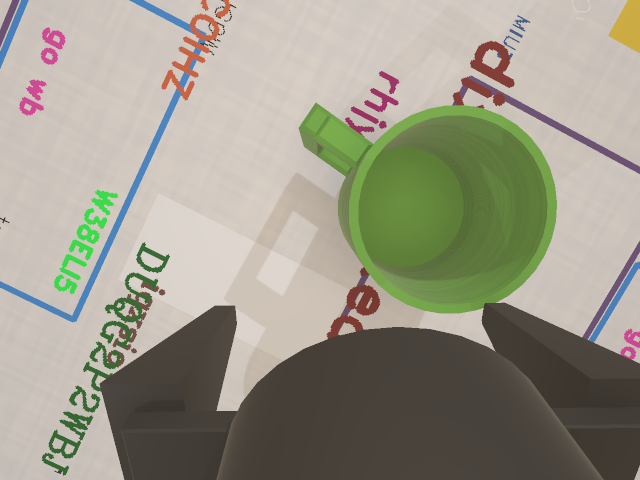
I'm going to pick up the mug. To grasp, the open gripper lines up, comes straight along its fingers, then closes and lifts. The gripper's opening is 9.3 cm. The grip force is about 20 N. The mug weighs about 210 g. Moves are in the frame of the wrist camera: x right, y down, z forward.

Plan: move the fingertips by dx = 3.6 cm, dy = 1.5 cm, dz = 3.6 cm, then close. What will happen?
The fingers miss it, and close on air.

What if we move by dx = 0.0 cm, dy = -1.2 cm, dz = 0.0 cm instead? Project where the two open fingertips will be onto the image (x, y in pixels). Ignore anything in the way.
(236, 282) and (482, 279)
